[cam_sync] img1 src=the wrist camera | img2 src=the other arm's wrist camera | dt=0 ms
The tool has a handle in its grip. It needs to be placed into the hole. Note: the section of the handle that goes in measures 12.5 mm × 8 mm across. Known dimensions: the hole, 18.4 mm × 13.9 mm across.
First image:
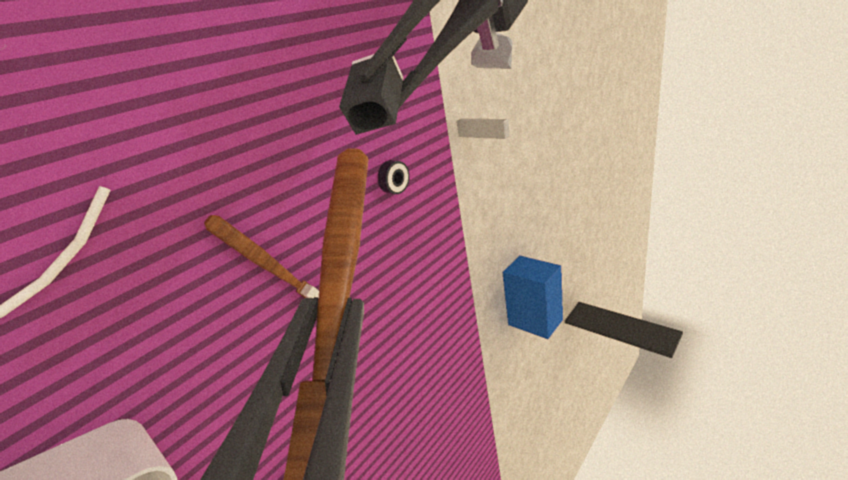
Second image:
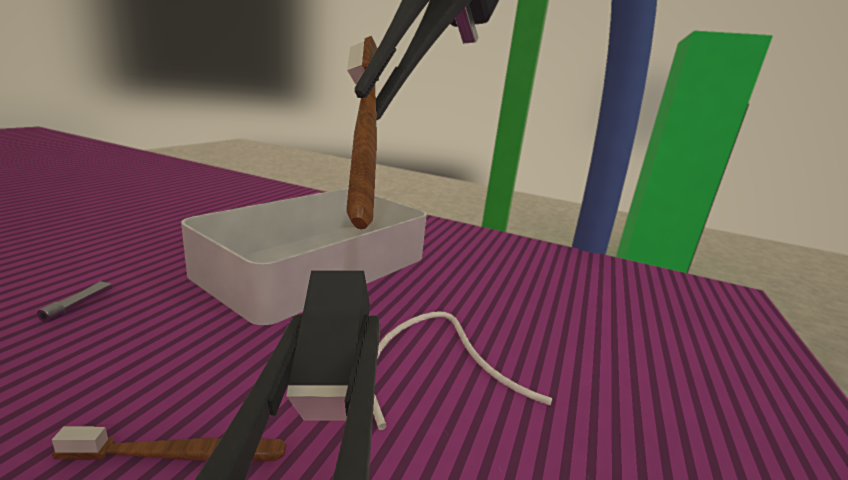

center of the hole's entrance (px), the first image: [367, 116]
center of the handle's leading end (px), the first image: [353, 153]
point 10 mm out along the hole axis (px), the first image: [364, 129]
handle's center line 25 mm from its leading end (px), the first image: [347, 197]
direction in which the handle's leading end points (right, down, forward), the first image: [-0.01, -0.79, 0.61]
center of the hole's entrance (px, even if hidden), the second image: [342, 287]
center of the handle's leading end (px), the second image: [359, 223]
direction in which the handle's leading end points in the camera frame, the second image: [0.03, 0.82, -0.57]
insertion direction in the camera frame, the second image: [0.00, 0.78, -0.63]
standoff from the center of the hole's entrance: 28.4 mm
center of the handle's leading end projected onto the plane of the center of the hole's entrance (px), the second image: [351, 288]
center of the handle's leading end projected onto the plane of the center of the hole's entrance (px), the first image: [363, 111]
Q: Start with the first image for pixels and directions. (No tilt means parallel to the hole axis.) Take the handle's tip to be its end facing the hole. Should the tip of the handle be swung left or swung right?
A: It should be swung right.
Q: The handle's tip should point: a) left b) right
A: b
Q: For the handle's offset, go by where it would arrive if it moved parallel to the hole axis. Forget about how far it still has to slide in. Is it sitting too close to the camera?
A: Yes
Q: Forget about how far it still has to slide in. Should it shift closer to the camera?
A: No
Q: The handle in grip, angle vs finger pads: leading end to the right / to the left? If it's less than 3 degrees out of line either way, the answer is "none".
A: none
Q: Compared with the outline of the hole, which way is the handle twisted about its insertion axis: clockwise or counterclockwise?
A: It's twisted clockwise.
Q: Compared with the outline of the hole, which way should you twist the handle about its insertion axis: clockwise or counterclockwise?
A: Twist it counterclockwise.
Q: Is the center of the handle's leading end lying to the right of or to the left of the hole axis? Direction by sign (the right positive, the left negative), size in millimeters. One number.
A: -2.1
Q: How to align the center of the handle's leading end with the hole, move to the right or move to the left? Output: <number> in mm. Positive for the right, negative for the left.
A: 2.1
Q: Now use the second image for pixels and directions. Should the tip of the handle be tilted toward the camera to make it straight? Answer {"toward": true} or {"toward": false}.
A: {"toward": true}
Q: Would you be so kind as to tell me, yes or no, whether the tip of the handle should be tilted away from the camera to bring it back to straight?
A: No
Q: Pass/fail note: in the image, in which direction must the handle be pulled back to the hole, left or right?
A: Left
